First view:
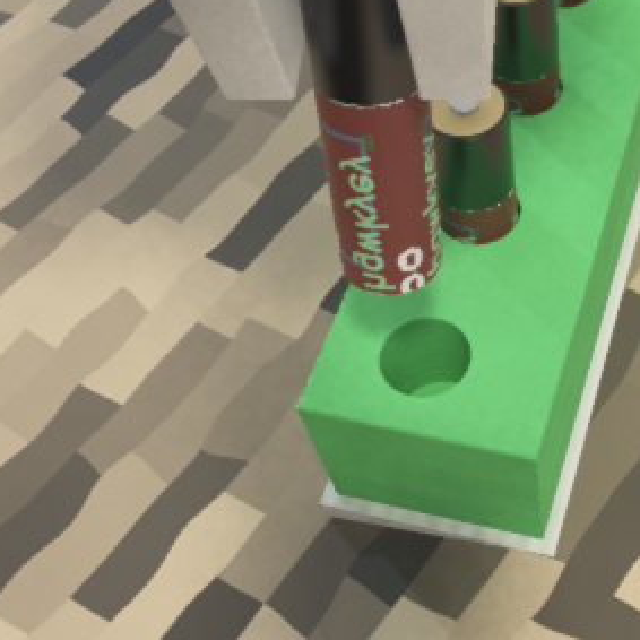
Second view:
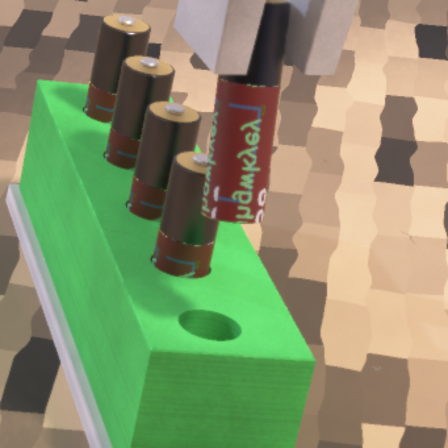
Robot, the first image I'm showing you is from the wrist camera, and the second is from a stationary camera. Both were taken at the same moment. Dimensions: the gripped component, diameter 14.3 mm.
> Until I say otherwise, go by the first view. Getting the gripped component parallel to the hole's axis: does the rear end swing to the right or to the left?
Left
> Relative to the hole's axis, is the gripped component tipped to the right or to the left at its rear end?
Right
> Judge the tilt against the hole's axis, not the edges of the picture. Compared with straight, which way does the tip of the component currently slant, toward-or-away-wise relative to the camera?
Toward the camera
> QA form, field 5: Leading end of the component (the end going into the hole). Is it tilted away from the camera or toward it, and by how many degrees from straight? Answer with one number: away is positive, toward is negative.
-12°
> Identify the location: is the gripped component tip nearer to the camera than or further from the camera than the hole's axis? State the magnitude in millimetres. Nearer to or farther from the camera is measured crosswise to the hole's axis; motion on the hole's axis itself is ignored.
0.6 mm nearer
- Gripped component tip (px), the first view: (392, 262)
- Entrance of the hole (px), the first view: (425, 356)
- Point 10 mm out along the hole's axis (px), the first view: (417, 325)
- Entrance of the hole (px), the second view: (209, 325)
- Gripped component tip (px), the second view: (232, 217)
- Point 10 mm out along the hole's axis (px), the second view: (218, 287)
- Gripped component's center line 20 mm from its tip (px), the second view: (242, 131)
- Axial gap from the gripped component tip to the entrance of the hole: 28.6 mm
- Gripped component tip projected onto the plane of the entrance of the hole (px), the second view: (207, 327)
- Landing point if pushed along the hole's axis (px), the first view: (418, 362)
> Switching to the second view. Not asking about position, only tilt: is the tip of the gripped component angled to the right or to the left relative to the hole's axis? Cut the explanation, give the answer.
Right
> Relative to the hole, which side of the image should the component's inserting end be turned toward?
Left
